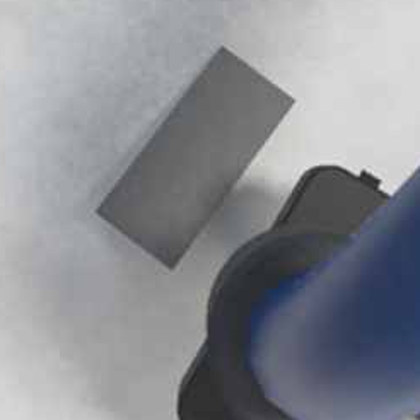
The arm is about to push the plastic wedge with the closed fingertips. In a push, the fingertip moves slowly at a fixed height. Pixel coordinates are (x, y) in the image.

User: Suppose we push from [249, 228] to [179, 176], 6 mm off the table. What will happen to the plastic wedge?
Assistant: It slides along with almost no turn.
